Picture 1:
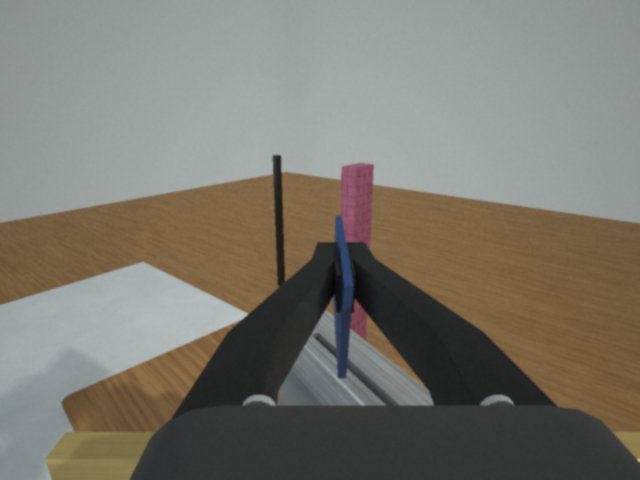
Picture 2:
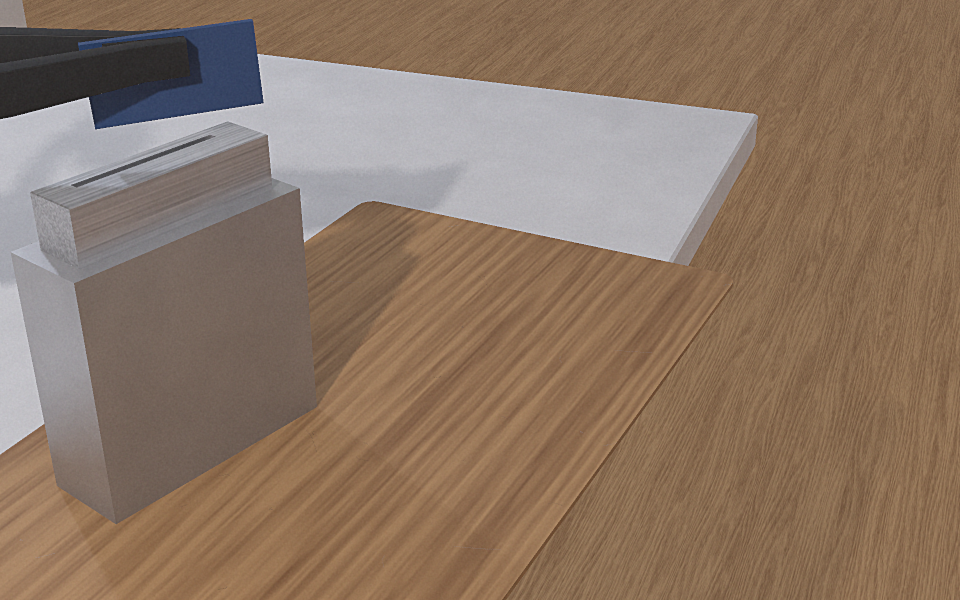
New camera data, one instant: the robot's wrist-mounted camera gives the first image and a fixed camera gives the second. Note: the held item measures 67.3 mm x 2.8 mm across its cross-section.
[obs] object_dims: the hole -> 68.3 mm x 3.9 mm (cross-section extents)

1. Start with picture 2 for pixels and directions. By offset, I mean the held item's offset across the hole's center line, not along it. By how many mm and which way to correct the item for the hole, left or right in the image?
16 mm left

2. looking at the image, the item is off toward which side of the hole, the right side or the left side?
the right side

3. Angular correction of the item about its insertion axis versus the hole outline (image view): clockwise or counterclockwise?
counterclockwise

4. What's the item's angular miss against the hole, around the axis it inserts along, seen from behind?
32 degrees clockwise

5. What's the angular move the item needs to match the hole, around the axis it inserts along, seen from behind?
32 degrees counterclockwise

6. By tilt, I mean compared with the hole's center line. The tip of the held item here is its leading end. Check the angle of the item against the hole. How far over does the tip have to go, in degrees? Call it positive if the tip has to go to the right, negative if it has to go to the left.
-2°

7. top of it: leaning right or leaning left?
left

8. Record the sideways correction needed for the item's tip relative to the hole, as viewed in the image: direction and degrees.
Left, 2°

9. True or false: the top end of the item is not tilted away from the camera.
True

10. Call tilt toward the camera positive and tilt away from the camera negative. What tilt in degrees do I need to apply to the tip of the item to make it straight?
+2°

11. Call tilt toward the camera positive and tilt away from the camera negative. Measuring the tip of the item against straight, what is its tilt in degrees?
-2°

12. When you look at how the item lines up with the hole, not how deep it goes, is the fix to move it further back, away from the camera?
No
